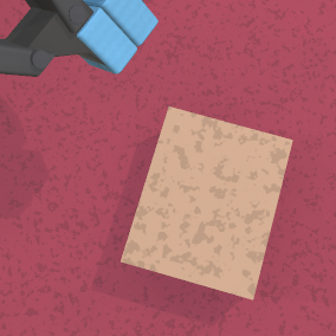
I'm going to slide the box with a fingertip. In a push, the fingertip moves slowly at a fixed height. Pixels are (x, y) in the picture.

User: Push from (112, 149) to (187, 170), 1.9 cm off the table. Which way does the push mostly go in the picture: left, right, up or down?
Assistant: right

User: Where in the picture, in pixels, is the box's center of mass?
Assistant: (208, 203)

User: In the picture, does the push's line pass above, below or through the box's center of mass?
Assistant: Above it

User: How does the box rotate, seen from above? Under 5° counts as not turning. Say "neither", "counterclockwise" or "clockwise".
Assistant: clockwise
